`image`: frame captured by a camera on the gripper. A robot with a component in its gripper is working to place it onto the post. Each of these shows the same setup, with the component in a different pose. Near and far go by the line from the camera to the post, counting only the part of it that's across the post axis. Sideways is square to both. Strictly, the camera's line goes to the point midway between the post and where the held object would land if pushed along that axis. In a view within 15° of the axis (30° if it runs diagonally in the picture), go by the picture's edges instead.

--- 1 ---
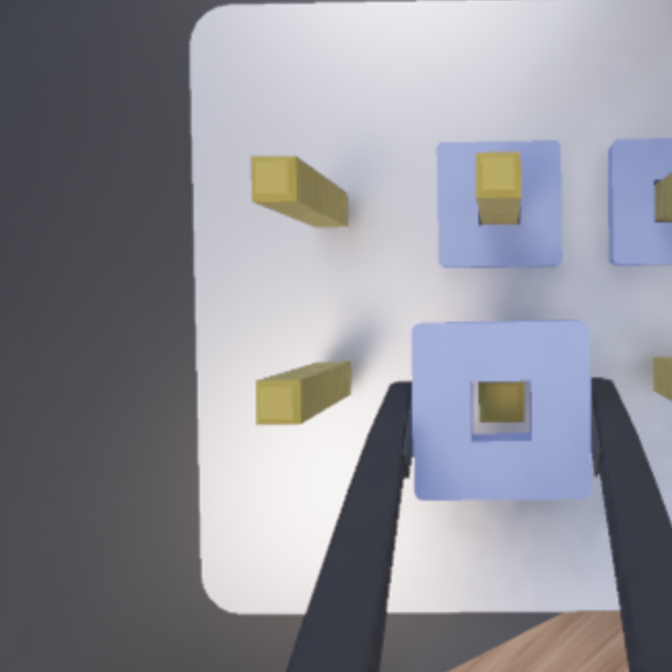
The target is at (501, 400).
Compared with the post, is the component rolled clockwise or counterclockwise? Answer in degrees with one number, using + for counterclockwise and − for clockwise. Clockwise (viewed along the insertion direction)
0
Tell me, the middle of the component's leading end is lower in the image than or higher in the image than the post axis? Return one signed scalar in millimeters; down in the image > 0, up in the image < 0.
0.0
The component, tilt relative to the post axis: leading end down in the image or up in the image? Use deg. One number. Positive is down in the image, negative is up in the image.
0
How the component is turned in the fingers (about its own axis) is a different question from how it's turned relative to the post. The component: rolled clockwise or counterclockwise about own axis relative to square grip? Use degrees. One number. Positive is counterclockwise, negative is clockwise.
0
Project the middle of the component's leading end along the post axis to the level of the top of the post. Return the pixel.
(501, 400)
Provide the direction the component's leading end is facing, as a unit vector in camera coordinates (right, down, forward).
[0.01, -0.02, 1.00]
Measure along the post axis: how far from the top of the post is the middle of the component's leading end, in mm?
Can't tell exactly when looking along the axis: about 0 to 10 mm. A side view would help.

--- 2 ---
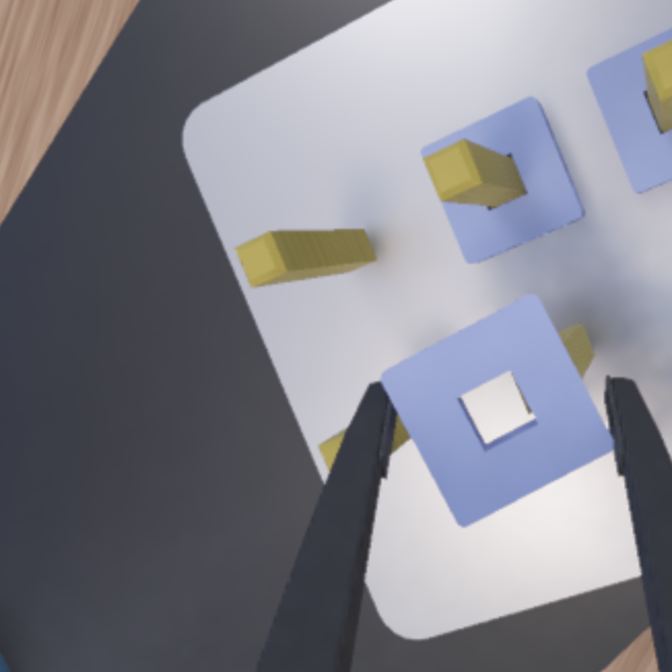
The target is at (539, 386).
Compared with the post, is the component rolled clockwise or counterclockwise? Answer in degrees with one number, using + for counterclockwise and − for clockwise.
5
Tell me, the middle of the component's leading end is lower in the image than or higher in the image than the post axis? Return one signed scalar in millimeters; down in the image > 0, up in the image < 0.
3.2
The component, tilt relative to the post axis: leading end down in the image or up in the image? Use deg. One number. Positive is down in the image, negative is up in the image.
6
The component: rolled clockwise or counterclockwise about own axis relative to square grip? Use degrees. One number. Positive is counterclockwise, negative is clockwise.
27
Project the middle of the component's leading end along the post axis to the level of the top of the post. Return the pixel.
(502, 400)
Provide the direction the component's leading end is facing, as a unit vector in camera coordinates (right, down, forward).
[0.01, -0.02, 1.00]
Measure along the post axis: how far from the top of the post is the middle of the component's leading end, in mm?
4.0 mm

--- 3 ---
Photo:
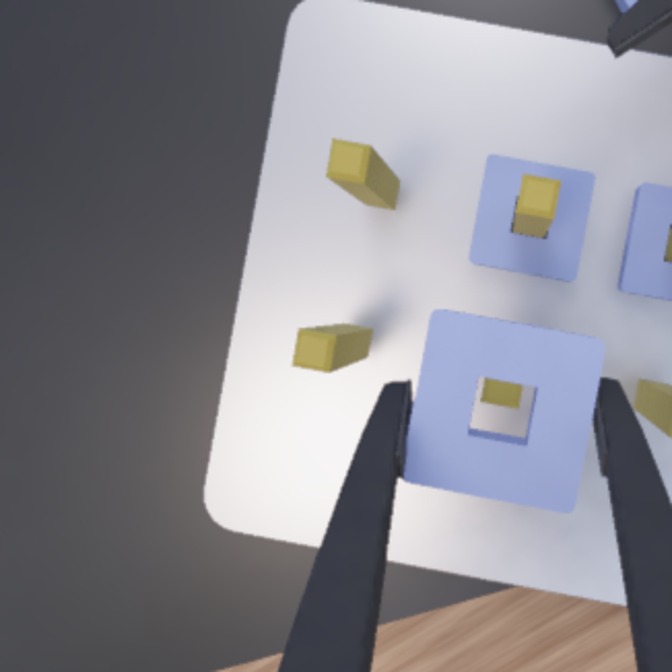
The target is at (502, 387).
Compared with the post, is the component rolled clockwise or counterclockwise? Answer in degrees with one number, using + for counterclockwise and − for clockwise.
0
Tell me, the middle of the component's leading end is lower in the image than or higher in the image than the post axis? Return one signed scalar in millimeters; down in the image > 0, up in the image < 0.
0.0
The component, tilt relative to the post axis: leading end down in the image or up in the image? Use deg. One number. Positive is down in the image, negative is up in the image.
0
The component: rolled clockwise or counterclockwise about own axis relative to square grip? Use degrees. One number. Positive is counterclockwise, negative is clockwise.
-11
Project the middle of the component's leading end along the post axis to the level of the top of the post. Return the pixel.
(502, 387)
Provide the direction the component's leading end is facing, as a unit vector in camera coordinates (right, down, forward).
[0.01, -0.02, 1.00]
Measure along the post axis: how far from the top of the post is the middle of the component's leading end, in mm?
Can't tell exactly when looking along the axis: about 17 to 36 mm. A side view would help.

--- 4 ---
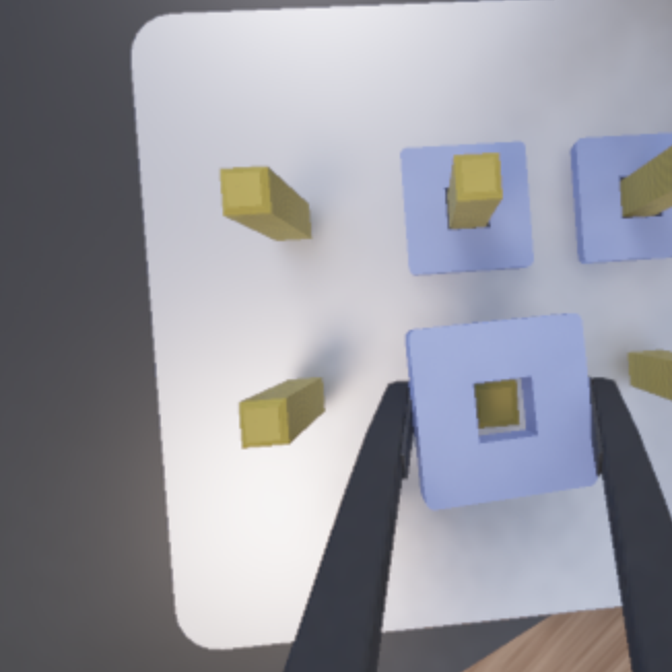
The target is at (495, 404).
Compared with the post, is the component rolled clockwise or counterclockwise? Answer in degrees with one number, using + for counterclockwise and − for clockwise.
2
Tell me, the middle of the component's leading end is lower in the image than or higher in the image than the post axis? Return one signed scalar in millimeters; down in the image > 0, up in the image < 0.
-0.5
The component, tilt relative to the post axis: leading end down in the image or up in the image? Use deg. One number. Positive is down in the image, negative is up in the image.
1
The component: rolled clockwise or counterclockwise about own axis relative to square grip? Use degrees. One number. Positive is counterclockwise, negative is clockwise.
5
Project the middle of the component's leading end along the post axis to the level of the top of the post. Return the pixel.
(493, 402)
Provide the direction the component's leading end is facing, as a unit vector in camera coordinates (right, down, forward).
[-0.20, 0.01, 0.98]
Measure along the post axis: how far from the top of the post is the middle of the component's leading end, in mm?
Can't tell exactly when looking along the axis: about 0 to 8 mm. A side view would help.

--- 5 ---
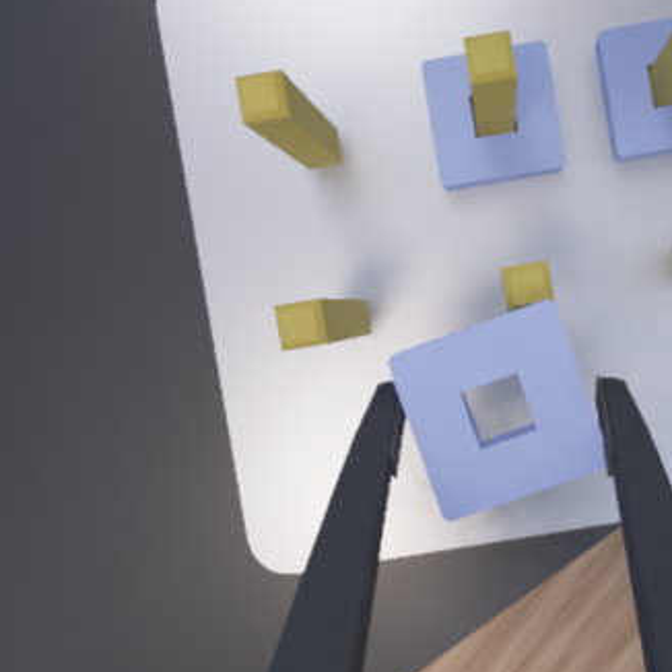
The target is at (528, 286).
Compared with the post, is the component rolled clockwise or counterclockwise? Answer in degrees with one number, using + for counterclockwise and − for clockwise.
10
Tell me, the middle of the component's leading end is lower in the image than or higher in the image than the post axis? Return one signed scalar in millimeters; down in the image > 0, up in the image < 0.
23.4
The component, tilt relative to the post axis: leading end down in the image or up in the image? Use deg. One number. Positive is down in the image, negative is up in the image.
0
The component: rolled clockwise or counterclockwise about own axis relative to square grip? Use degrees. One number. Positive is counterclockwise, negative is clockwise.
19
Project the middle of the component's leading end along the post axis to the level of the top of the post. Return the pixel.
(499, 403)
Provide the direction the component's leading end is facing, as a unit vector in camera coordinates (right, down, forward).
[0.01, -0.02, 1.00]
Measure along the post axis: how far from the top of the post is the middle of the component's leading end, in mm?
Can't tell exactly when looking along the axis: about 0 to 5 mm. A side view would help.

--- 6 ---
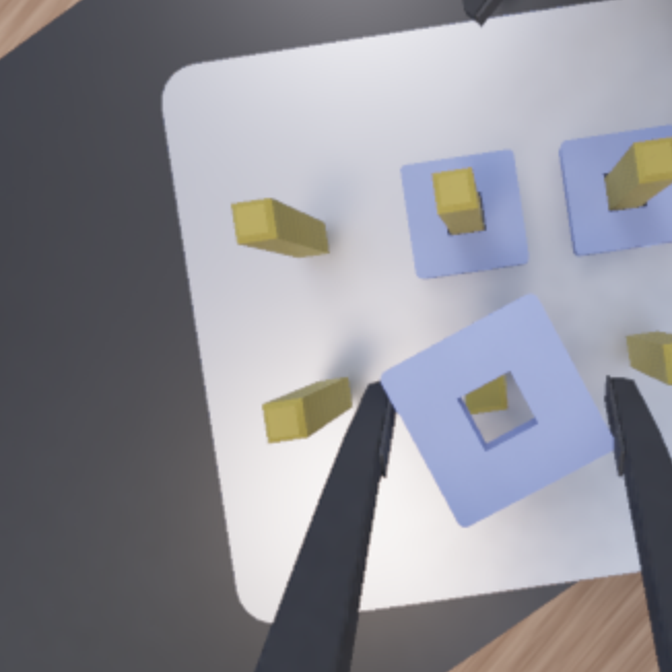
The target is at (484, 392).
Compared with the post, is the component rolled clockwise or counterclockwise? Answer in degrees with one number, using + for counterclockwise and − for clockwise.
20
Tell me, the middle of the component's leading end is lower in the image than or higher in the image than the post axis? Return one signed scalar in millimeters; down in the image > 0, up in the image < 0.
-0.2
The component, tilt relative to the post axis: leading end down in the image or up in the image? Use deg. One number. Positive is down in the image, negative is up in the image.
0
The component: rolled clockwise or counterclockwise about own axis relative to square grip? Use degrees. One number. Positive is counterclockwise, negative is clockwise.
27
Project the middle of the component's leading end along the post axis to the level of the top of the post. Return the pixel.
(498, 391)
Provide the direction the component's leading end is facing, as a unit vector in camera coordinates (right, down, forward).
[0.01, -0.02, 1.00]
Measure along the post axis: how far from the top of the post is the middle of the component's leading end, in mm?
Can't tell exactly when looking along the axis: about 9 to 27 mm. A side view would help.

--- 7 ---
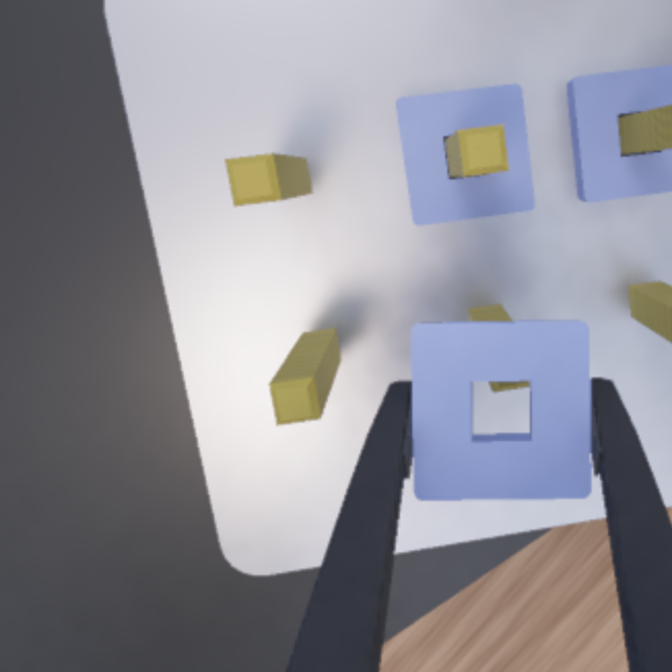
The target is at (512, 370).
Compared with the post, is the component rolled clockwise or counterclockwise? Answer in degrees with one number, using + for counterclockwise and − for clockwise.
-7
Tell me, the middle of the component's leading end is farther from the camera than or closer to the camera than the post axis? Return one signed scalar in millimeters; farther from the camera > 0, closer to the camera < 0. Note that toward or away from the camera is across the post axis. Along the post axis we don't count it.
1.3
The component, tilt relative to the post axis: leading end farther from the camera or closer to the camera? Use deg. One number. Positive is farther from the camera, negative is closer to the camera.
12
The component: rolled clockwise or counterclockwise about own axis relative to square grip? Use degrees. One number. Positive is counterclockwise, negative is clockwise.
0
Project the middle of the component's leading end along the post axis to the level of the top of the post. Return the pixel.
(493, 385)
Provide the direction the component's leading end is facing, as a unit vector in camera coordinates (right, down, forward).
[0.01, -0.02, 1.00]
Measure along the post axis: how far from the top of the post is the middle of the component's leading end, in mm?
14.2 mm

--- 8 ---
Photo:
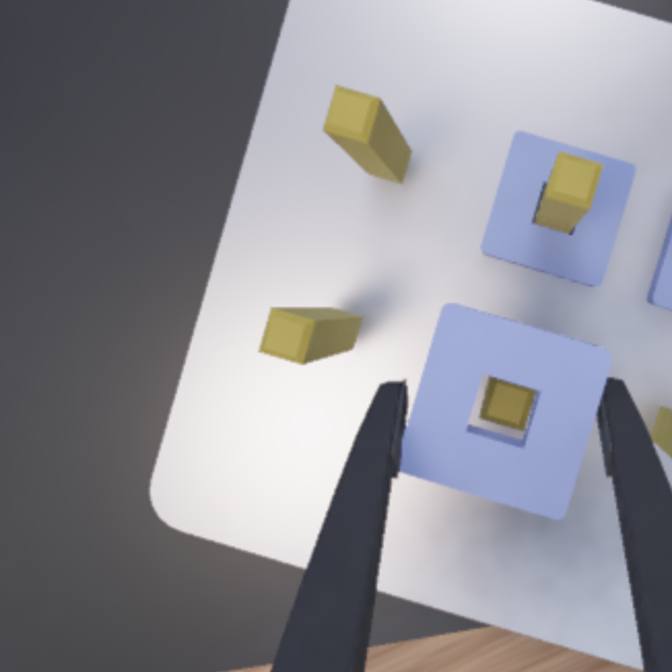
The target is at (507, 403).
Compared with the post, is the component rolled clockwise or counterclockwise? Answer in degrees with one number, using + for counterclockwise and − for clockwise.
0
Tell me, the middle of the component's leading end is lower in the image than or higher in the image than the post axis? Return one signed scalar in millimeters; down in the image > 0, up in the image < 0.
0.0
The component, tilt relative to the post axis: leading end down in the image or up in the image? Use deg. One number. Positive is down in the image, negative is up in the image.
0
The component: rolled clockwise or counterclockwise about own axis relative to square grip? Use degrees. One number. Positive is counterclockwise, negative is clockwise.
-17
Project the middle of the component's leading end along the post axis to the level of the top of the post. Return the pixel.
(503, 403)
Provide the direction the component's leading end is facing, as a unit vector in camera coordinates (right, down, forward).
[0.01, -0.02, 1.00]
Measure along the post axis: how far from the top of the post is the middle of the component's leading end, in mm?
Can't tell exactly when looking along the axis: about 0 to 5 mm. A side view would help.
